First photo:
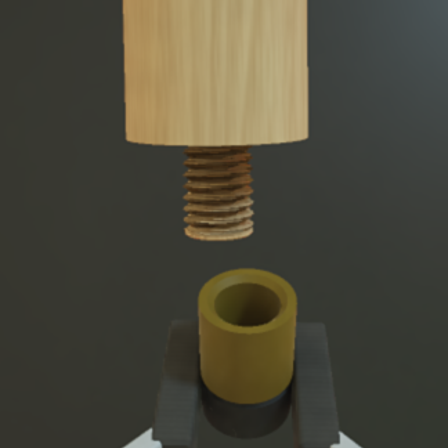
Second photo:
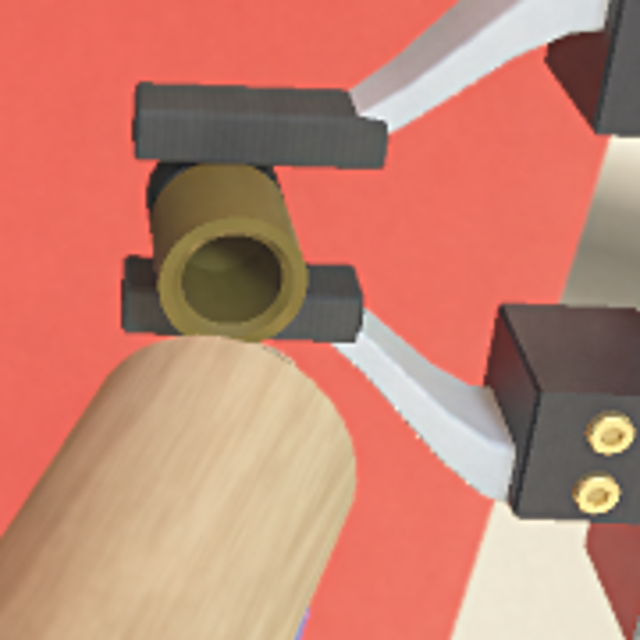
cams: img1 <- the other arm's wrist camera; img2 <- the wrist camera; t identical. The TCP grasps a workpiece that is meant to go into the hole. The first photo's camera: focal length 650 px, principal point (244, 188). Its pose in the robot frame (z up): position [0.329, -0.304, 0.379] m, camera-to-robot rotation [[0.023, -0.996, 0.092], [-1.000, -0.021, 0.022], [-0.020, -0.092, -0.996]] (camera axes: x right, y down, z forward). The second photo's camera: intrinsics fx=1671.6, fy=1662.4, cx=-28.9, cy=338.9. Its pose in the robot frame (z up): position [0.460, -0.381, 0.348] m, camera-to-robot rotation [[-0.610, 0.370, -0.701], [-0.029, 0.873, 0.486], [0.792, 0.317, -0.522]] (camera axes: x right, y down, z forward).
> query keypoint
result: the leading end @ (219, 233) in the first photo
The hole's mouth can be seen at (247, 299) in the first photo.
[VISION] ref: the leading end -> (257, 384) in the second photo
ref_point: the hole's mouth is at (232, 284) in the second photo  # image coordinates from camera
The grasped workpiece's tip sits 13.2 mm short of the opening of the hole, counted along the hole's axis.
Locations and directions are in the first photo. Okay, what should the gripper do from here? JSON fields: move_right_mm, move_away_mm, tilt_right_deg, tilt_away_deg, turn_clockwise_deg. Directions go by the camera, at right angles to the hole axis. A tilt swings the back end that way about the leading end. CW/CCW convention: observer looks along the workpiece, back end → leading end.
{"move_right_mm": 4.2, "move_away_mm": 1.2, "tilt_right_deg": 1, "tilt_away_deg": -21, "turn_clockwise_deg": 0}
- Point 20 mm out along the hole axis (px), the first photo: (248, 187)
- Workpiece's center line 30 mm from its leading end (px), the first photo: (215, 16)
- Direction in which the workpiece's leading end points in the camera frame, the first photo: [0.01, 0.99, 0.16]
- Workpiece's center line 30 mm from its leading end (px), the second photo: (164, 557)
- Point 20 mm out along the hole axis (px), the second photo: (255, 382)
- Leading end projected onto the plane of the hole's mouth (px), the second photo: (242, 320)
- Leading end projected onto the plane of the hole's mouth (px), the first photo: (220, 304)

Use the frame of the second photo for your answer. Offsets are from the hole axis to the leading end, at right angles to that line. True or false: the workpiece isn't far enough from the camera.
False

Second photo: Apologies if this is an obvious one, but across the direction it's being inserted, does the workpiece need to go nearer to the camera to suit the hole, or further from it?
nearer
